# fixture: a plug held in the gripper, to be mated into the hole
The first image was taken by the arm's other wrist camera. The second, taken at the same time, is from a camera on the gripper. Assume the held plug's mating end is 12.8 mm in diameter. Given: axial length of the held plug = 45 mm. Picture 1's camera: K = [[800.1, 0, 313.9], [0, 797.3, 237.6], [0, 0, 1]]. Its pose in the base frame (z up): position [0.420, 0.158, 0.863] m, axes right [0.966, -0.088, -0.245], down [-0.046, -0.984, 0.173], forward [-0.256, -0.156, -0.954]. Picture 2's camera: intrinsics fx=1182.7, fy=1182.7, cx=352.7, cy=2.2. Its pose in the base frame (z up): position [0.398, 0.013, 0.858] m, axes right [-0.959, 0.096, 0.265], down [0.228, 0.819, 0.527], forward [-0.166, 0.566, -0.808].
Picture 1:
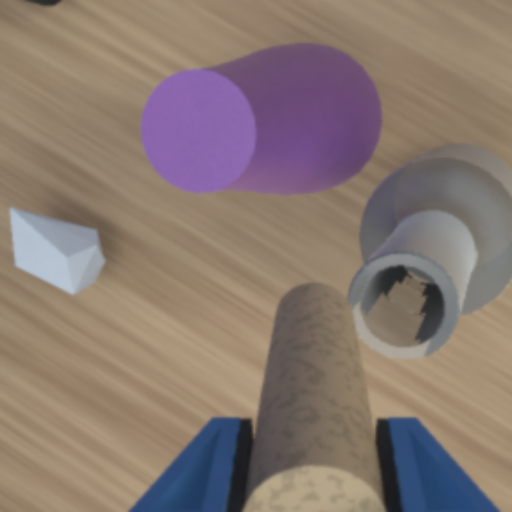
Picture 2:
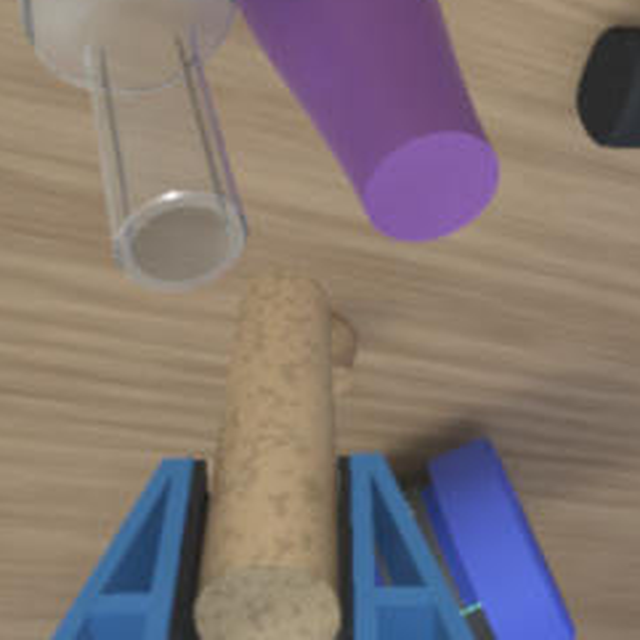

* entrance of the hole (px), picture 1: [402, 306]
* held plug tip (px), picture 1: [314, 318]
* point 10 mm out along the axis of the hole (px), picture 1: [392, 324]
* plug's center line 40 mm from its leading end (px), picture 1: [314, 494]
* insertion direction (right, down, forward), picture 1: [0.24, -0.17, 0.95]
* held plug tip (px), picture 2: [284, 306]
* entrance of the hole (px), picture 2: [182, 244]
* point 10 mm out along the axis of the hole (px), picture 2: [194, 299]
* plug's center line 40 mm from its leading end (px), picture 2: [270, 573]
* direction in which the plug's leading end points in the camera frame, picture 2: [-0.02, -0.40, 0.91]
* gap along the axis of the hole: 13.3 mm
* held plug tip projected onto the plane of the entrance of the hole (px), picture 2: [263, 234]
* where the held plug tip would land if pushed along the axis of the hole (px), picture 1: [334, 296]
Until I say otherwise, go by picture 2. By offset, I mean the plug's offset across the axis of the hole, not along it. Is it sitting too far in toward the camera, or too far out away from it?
Too far out away from it
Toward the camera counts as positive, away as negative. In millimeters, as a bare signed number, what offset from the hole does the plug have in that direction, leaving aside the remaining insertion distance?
-2.3
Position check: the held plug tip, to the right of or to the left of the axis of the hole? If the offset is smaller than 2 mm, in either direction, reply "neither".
right
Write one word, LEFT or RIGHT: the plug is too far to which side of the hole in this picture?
RIGHT
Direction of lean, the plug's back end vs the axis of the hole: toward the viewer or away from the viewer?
toward
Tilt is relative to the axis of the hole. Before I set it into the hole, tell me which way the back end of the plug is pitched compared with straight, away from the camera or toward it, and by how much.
Toward the camera by 11°
